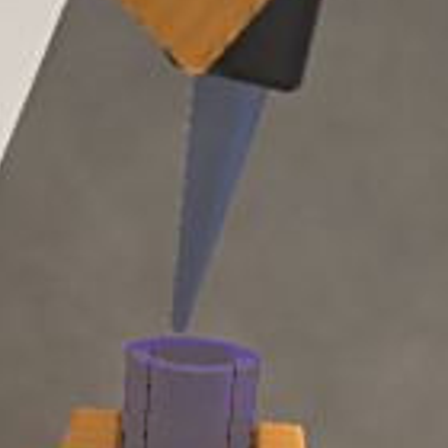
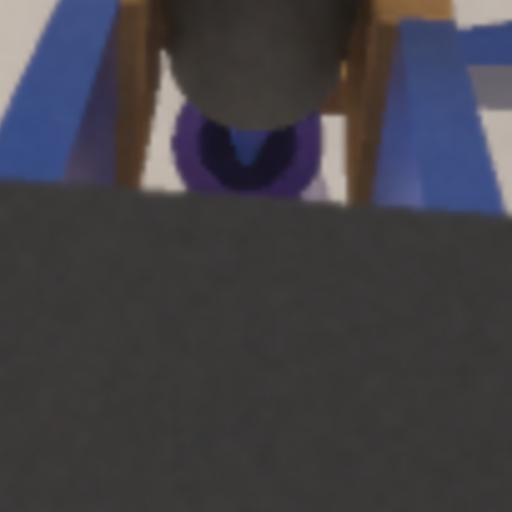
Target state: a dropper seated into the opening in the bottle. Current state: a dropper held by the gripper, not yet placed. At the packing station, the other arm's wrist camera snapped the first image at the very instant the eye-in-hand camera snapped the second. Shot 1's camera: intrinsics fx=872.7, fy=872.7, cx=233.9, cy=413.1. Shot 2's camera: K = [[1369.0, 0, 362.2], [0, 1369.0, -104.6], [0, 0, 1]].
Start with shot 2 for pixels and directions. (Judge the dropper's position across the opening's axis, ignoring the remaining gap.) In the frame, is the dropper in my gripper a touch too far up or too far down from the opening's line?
down
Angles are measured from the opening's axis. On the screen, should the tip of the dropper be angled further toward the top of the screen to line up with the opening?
Yes
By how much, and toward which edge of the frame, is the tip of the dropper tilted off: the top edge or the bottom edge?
8° toward the bottom edge
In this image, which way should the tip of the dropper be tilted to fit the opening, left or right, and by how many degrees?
Right, 3 degrees
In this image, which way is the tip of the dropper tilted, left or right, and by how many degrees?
Left, 3 degrees
